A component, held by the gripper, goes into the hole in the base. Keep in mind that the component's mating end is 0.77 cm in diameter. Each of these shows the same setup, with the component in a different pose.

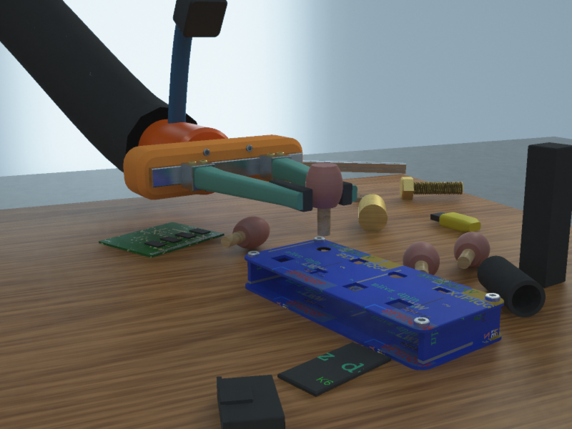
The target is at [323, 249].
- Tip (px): [323, 234]
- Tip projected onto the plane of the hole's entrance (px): [323, 249]

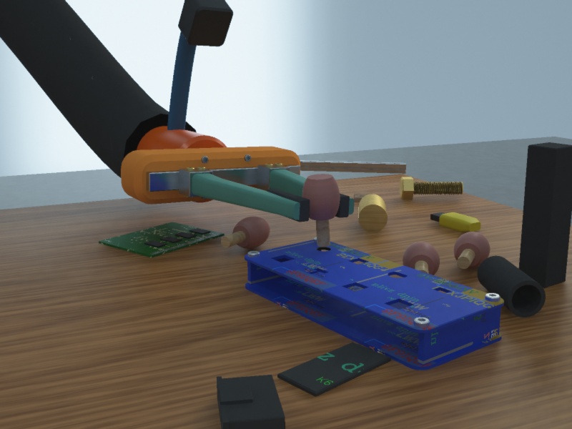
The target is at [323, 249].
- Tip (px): [323, 245]
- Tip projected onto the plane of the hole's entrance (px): [323, 249]

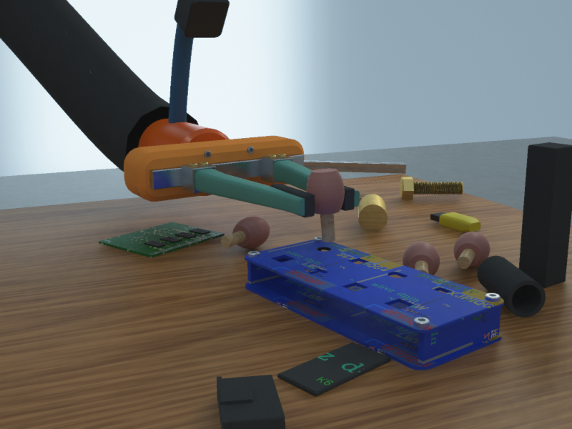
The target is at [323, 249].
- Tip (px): [328, 240]
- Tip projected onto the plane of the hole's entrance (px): [328, 251]

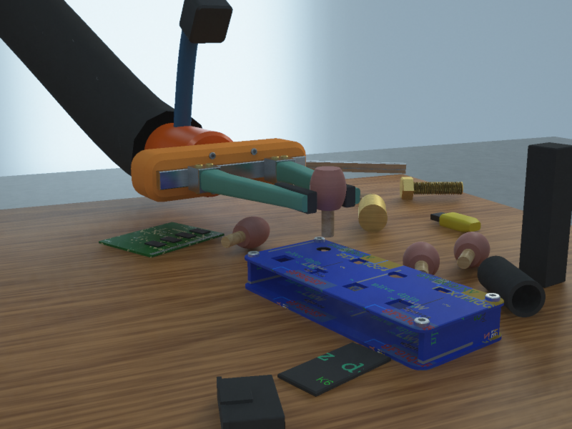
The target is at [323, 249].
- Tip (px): [327, 235]
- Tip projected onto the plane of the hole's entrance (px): [327, 244]

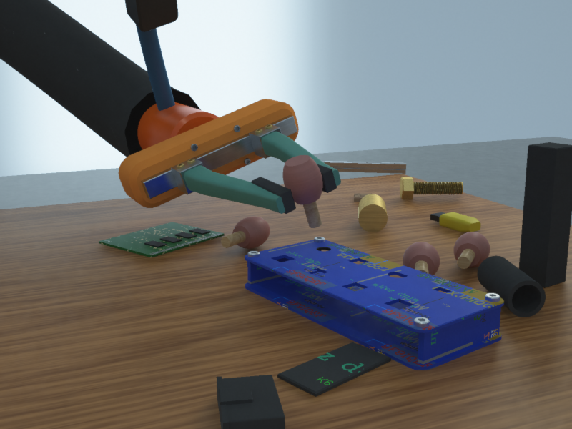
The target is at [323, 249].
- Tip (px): [315, 224]
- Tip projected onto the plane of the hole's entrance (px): [315, 250]

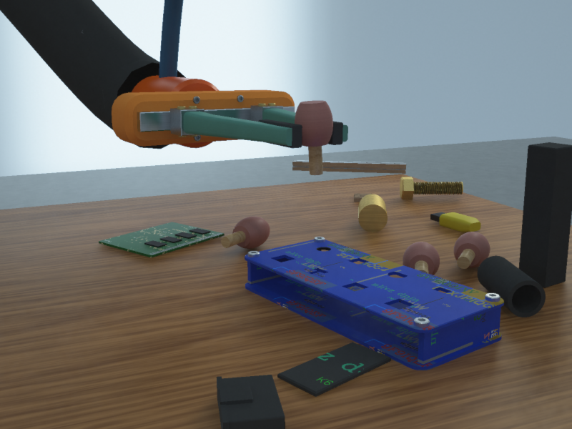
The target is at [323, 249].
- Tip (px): [316, 173]
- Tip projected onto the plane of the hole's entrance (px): [316, 248]

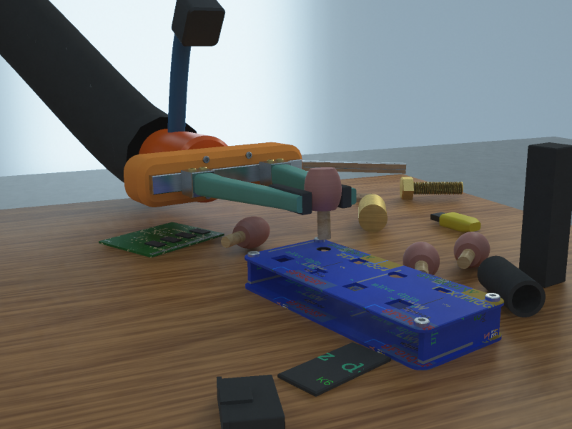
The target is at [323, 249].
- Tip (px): [324, 238]
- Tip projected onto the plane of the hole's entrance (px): [324, 249]

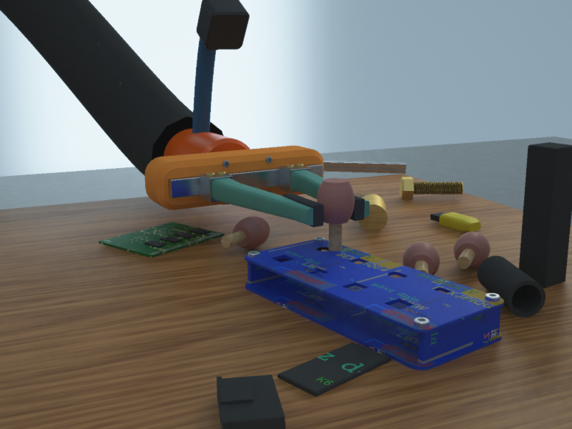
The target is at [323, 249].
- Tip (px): [335, 249]
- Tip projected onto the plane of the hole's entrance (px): [335, 249]
